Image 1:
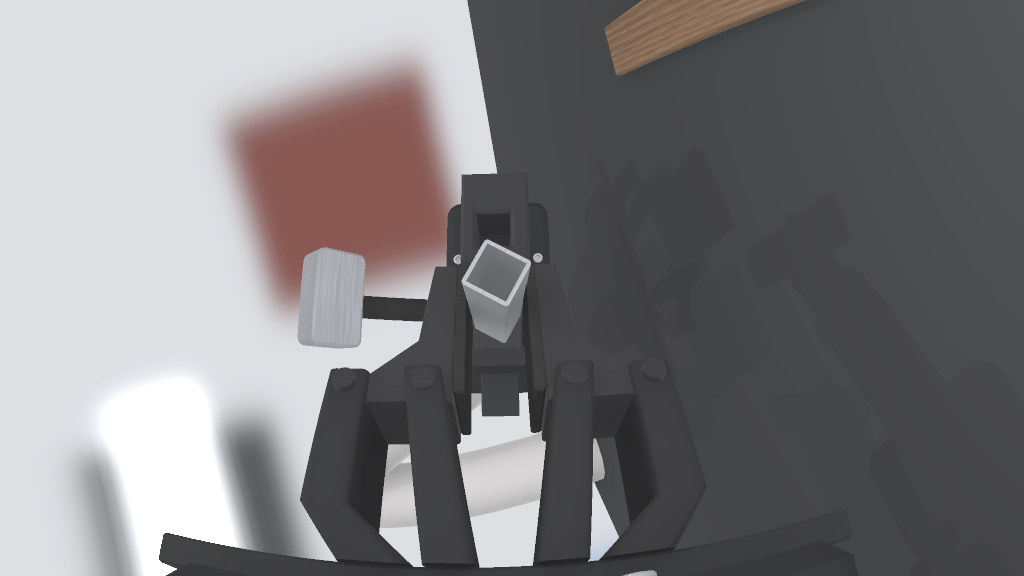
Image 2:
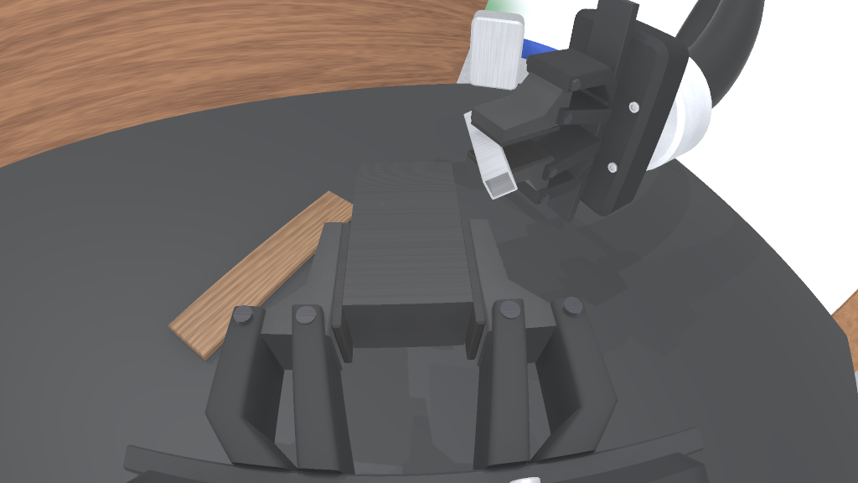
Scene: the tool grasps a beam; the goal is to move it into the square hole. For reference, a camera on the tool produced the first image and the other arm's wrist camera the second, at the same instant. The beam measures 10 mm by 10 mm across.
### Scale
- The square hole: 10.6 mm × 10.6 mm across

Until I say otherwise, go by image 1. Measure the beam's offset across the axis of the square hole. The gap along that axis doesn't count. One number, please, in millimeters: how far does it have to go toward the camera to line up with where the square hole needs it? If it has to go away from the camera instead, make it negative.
-28.4 mm
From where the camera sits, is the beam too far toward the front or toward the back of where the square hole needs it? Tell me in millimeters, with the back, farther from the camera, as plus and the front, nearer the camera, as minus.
-28.4 mm
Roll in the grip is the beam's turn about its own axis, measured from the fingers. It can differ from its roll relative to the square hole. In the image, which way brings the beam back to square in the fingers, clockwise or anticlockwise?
anticlockwise
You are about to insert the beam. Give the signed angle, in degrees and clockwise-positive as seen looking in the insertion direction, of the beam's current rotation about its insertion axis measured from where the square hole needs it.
+29°
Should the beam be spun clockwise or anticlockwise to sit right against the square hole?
anticlockwise
